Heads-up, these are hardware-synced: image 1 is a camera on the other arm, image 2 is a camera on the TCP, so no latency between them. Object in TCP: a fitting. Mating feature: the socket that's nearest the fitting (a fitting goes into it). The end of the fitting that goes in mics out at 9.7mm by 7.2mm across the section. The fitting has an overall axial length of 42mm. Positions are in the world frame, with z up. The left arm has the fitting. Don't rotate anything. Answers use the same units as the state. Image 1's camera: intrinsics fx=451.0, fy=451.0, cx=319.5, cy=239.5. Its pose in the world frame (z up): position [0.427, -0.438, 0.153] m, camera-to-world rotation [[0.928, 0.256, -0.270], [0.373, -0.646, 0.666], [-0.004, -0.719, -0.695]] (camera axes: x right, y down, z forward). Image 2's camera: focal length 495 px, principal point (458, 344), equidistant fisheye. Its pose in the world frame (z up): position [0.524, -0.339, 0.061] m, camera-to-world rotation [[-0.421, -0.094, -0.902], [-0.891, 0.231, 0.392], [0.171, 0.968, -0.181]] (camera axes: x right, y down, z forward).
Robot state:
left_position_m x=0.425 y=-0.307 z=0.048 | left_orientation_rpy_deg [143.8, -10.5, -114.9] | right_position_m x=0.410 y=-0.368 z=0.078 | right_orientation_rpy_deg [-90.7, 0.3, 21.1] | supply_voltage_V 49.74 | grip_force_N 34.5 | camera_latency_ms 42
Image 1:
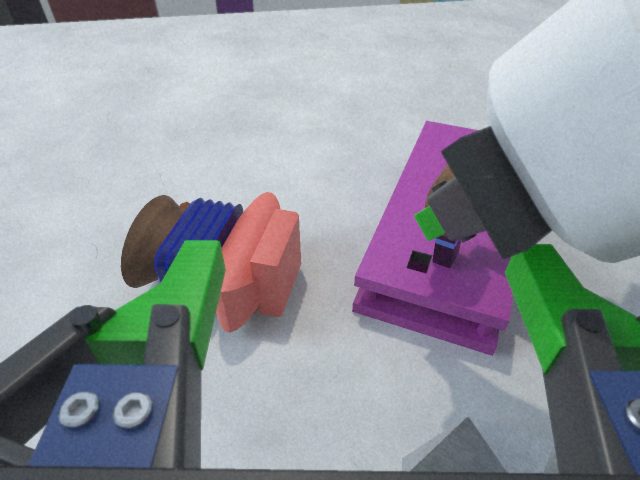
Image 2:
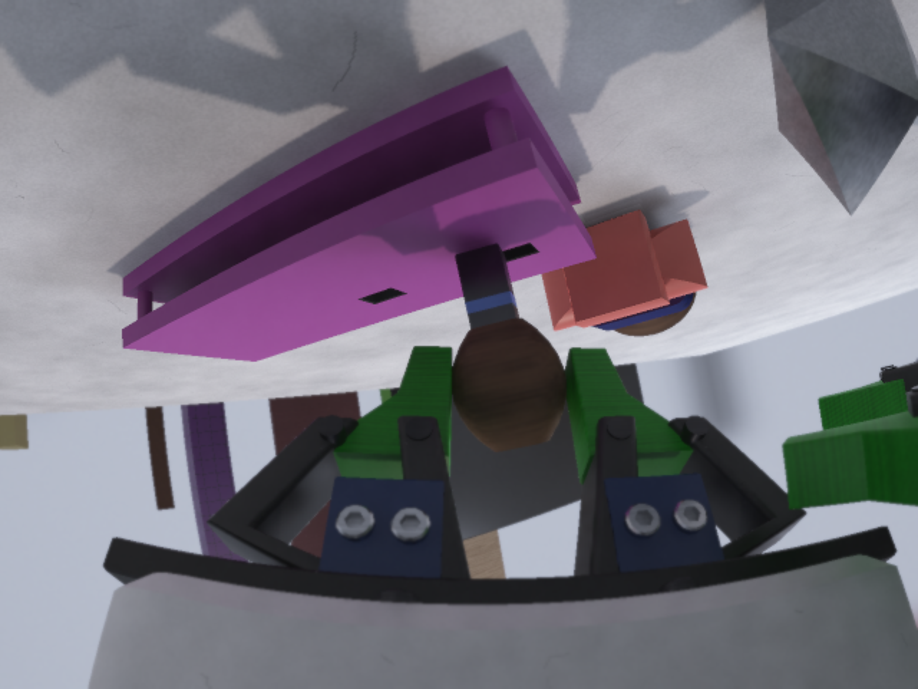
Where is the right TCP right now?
x=0.410 y=-0.368 z=0.078
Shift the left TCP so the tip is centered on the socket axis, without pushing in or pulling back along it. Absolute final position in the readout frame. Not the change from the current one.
x=0.416 y=-0.312 z=0.048
